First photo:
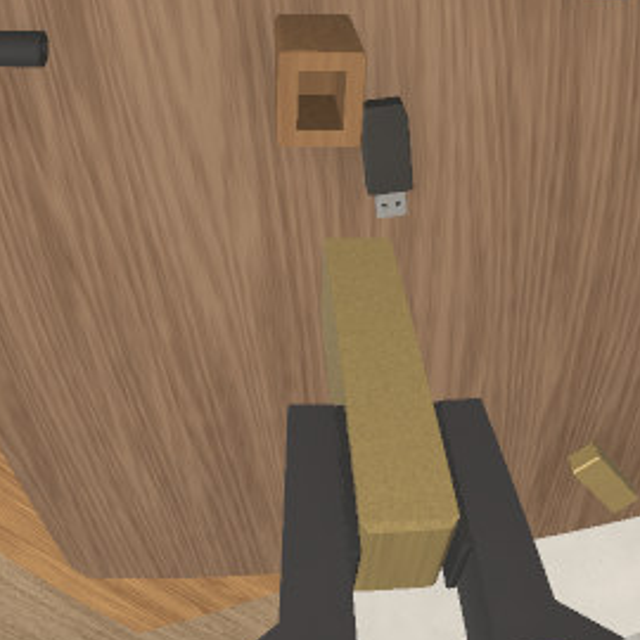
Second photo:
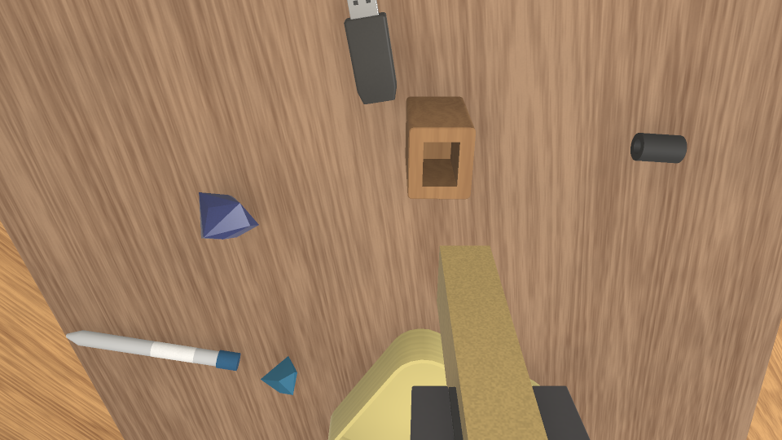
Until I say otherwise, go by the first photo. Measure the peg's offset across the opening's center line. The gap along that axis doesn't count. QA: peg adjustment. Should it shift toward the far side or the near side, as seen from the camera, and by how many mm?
Near side, 4.4 mm

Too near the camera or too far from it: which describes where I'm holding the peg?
Too far from it.
